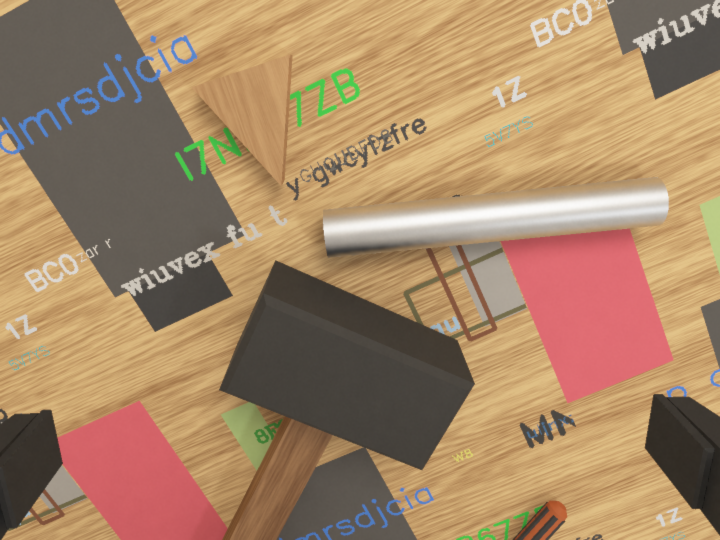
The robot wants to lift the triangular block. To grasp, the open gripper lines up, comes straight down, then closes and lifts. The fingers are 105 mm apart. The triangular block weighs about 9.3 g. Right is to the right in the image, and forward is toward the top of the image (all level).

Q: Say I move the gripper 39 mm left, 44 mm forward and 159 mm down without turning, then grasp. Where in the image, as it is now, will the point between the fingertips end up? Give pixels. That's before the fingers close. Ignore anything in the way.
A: (252, 108)

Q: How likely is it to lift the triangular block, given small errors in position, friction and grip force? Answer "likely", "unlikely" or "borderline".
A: unlikely

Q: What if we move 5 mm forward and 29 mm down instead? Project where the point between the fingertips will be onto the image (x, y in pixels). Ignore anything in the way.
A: (353, 330)

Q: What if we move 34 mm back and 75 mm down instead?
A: (352, 383)

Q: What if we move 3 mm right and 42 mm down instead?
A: (366, 328)
